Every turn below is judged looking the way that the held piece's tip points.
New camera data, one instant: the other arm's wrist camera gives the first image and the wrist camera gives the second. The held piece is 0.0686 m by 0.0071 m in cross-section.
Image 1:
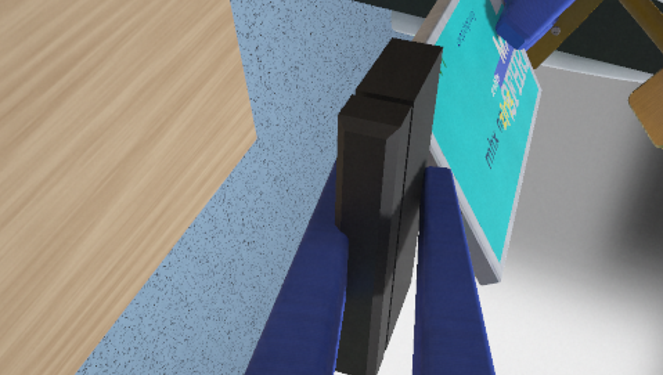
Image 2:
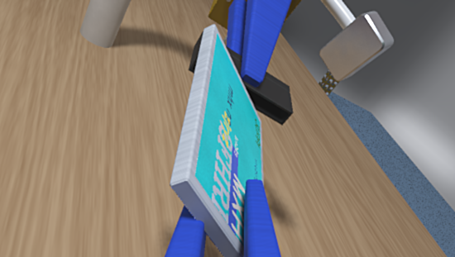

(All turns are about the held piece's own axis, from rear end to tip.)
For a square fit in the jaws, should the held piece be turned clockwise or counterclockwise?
clockwise
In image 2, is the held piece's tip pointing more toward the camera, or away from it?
away
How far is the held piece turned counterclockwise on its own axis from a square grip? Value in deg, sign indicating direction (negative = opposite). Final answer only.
28
